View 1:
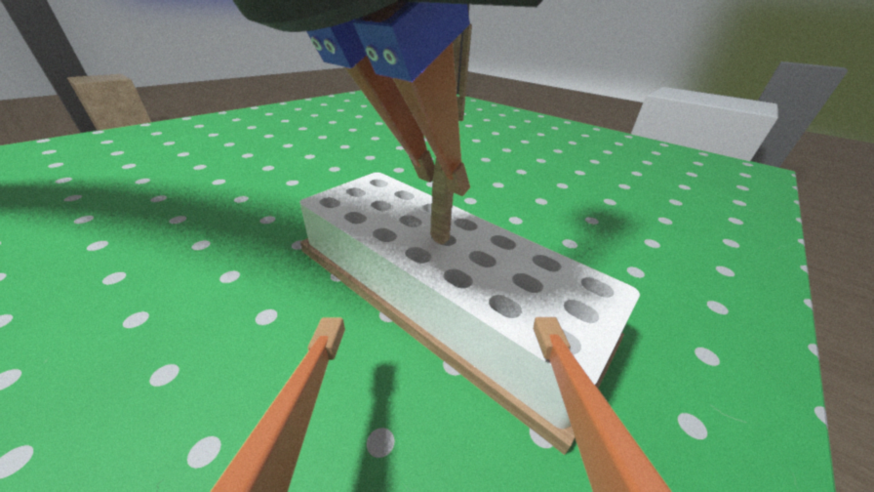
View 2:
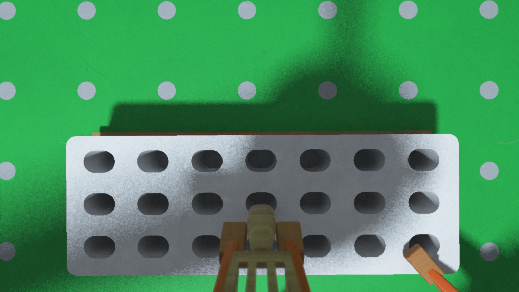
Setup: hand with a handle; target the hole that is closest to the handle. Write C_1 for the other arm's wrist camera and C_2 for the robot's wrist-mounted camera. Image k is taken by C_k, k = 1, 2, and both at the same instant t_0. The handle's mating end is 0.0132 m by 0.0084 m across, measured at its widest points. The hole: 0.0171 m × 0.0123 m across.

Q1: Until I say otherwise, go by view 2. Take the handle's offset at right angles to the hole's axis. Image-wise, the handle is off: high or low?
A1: Low

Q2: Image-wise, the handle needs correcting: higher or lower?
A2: Higher

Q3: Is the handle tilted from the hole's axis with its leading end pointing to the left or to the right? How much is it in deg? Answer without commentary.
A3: 0°
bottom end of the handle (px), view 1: (439,241)
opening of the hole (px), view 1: (443,238)
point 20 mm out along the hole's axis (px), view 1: (445,211)
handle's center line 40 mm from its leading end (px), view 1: (443,181)
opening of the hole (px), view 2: (261,203)
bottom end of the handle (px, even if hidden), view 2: (261,211)
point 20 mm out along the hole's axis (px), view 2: (261,210)
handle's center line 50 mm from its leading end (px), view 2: (261,234)
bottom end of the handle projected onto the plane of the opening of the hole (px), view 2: (261,211)
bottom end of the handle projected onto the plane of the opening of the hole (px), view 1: (439,241)
